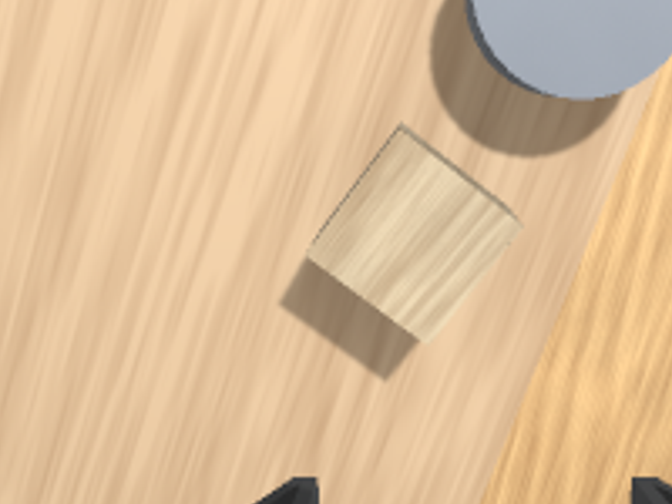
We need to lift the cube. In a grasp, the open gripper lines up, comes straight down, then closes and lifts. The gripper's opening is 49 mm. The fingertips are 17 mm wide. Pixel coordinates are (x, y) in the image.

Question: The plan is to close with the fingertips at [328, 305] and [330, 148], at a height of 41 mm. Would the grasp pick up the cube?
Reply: No.
